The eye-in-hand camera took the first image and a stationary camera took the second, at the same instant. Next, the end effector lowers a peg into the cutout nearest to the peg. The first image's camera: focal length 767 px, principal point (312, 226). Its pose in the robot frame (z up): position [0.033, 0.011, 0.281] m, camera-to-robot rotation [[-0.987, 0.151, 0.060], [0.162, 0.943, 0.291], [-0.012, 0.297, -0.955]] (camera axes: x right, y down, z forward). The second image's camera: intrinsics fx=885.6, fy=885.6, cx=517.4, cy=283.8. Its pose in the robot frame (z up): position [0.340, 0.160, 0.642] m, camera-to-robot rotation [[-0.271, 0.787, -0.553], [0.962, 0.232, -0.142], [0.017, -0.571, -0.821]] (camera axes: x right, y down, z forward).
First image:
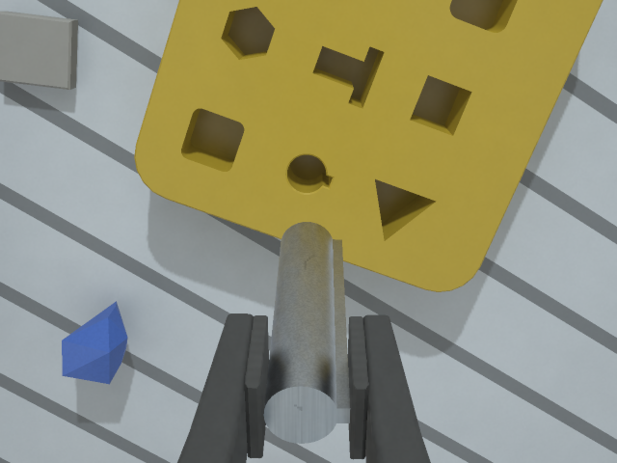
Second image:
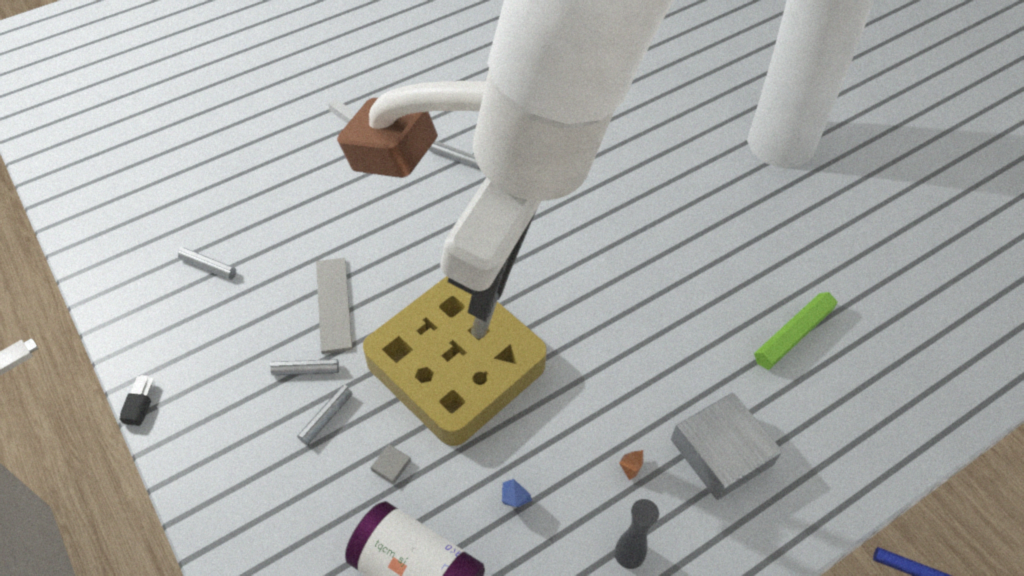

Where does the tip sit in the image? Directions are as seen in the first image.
(307, 245)

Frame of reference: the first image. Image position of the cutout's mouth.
(306, 174)

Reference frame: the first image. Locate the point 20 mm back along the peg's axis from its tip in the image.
(305, 300)

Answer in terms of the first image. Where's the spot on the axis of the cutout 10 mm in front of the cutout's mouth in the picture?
(305, 183)

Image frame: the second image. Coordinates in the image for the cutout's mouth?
(480, 378)

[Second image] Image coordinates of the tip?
(478, 331)

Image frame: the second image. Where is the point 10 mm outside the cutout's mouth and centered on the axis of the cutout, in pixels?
(479, 371)

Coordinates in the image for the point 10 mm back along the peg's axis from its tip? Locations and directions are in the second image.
(481, 324)

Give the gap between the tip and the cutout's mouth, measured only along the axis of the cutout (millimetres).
62

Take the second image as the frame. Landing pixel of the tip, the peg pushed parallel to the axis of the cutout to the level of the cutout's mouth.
(480, 376)

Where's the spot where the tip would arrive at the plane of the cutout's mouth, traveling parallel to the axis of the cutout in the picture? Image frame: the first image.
(311, 173)

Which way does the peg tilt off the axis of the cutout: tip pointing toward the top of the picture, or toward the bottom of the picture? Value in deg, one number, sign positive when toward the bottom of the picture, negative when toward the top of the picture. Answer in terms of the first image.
-11

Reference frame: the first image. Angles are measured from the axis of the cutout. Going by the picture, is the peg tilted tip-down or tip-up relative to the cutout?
tip-up

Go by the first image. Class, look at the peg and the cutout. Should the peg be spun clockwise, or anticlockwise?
clockwise

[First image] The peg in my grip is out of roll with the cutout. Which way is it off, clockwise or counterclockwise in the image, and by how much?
Counterclockwise, by 20°.

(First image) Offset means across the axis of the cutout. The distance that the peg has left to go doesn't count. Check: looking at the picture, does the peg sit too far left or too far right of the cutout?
Too far right

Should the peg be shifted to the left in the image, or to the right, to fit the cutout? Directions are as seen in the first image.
It should be shifted to the left.

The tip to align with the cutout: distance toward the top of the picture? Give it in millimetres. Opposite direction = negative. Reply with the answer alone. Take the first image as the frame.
0

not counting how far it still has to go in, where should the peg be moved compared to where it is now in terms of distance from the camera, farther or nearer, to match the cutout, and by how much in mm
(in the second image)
nearer, 1 mm

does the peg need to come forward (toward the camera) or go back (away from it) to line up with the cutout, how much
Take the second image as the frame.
forward, 1 mm
